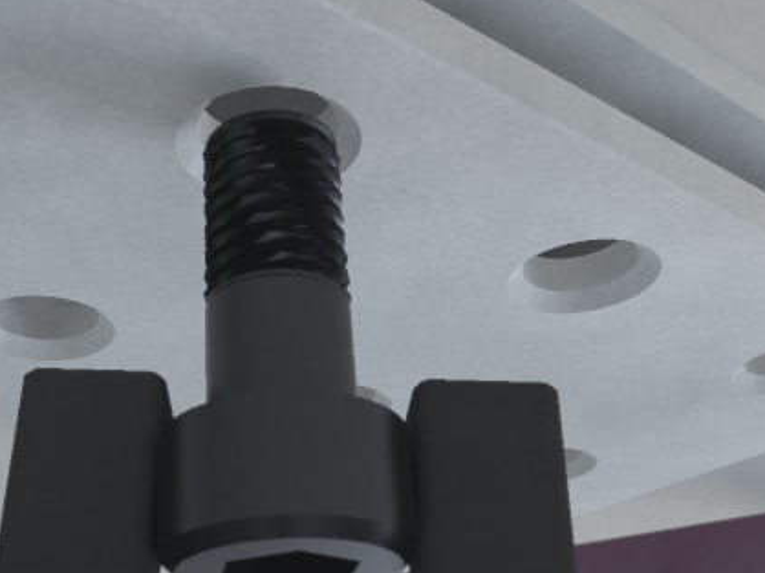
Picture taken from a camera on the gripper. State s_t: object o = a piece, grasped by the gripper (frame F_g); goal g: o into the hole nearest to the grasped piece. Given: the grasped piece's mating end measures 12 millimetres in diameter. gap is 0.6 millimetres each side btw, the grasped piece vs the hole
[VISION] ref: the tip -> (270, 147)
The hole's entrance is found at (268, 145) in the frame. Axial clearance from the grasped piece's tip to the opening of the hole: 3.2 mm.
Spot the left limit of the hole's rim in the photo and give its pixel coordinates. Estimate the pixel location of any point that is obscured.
(197, 148)

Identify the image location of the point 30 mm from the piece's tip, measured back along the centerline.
(285, 477)

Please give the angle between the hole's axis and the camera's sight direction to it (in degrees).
54°

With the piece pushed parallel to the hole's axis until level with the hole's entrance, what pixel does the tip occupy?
(269, 117)

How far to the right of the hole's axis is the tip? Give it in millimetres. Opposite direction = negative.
0.2

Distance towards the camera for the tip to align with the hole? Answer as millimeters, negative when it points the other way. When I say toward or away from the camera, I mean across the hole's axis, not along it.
-4.2

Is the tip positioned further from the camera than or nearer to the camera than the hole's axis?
nearer

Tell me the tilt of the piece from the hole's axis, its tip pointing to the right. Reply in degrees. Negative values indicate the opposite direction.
0

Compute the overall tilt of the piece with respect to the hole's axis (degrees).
0°
